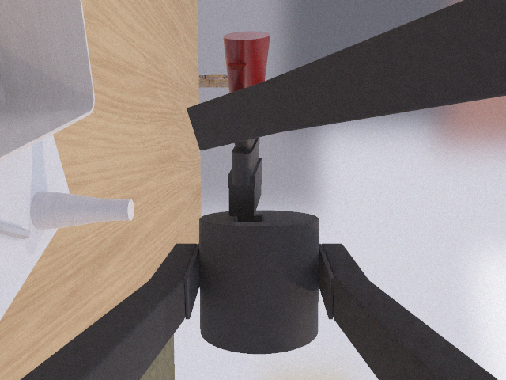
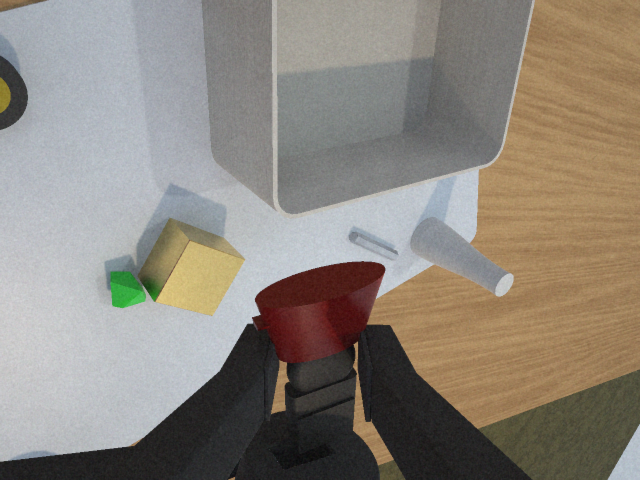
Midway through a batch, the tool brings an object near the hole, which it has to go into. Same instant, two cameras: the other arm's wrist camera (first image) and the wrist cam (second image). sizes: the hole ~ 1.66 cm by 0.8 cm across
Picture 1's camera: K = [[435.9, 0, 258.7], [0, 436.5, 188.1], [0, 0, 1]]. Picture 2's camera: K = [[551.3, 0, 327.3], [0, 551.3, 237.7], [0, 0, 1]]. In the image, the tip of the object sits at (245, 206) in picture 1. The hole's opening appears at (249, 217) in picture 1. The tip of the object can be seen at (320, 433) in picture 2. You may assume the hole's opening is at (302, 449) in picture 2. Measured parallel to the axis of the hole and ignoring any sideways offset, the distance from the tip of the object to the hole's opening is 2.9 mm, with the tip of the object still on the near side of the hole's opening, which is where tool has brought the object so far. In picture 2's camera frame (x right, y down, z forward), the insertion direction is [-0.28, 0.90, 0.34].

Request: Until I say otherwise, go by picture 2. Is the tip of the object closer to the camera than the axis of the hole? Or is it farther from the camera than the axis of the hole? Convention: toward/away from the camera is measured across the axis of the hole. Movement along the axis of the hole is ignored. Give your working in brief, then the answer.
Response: Picture 2: tip at (320, 433), hole at (302, 449)
Picture 1: tip at (245, 206), hole at (249, 217)
Let g be the gap along the axis, d the offset away from picture 2's camera, and s the offset to the right in picture 2
s ≈ 3.2 mm
In picture 2 it looks 5.6 mm out along the axis: 0.76 g + 0.65 d - 0.01 s = 5.6
In picture 1 it looks 3.8 mm out along the axis: 0.99 g + 0.1 d + 0.09 s = 3.8
Solving: g = 3.0 mm, d = 5.1 mm
Final answer: farther

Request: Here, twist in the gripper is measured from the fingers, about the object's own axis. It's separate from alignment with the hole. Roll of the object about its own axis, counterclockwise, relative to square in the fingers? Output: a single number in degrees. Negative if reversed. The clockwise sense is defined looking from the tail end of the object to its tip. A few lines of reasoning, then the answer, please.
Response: Across its tip, its midline runs from (294, 443) to (345, 423)
Square in the fingers, that would run from (292, 433) to (348, 433)
So it's rolled about 26° counterclockwise
Final answer: 26

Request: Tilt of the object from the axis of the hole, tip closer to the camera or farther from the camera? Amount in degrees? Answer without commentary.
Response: farther, 16°

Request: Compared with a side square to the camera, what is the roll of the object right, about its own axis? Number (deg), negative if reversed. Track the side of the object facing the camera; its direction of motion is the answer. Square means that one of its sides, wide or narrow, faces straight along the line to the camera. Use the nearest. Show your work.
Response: Across its tip, its midline runs from (294, 443) to (345, 423)
Square to the camera, that would run from (292, 432) to (348, 433)
So it's rolled about 26° right
Final answer: 26

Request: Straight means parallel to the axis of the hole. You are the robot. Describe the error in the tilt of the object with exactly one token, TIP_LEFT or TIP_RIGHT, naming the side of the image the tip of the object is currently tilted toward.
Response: TIP_RIGHT

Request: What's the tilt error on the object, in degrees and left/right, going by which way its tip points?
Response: 12° right

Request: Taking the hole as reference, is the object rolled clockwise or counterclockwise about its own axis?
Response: clockwise

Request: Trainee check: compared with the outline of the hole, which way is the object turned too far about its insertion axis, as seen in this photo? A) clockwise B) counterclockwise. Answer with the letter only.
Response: A
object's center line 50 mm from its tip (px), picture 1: (247, 43)
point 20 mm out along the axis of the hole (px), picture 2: (322, 390)
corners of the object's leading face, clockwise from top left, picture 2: (289, 433), (339, 413), (351, 433), (300, 454)
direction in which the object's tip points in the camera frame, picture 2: [-0.02, 0.84, 0.54]
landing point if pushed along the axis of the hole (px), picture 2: (317, 441)
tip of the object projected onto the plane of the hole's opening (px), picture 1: (245, 215)
